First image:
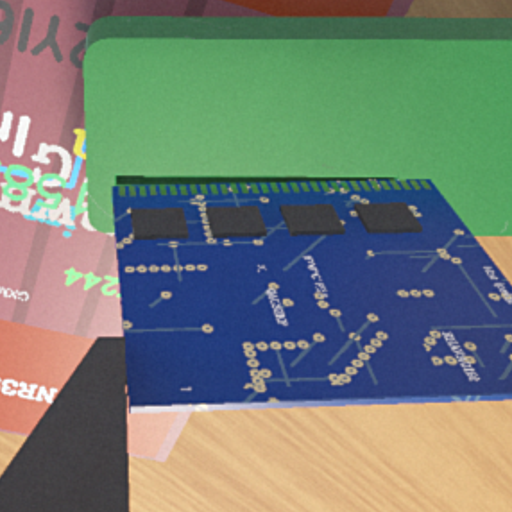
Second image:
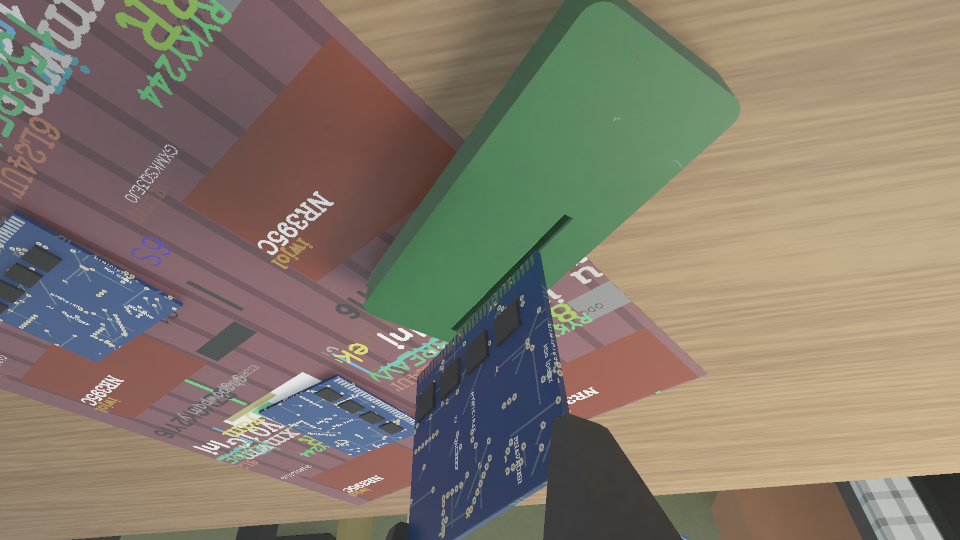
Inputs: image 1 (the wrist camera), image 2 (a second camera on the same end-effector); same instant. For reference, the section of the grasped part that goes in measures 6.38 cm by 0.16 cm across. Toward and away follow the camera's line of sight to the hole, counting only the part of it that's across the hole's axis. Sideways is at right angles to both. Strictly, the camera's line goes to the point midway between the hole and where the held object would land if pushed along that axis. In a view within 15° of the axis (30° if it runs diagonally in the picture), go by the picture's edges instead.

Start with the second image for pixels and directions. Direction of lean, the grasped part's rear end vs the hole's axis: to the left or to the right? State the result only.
Right

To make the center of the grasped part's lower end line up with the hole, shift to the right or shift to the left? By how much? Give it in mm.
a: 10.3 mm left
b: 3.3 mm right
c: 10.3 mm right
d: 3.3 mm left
c

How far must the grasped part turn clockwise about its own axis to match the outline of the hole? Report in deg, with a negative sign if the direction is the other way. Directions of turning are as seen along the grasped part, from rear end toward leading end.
0

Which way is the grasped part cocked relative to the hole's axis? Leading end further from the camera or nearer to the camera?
Further

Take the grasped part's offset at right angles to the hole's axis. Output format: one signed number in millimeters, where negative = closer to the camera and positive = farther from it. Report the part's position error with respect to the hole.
-5.4

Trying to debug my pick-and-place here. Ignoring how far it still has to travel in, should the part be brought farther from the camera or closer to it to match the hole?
Farther
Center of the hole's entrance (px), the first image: (255, 181)
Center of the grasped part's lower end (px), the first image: (271, 185)
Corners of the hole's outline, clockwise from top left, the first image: (118, 176), (393, 178), (391, 186), (118, 185)
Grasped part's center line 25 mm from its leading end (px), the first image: (303, 261)
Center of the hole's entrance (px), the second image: (503, 280)
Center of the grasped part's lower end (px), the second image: (471, 321)
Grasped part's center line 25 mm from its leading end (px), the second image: (474, 396)
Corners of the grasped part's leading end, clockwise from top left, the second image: (532, 252), (537, 255), (423, 375), (419, 374)
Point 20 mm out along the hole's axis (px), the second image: (506, 330)
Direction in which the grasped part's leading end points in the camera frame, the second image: [-0.04, -0.69, 0.72]
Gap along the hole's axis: 20.5 mm
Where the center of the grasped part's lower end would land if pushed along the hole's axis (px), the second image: (471, 270)
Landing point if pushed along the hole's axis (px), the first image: (255, 137)
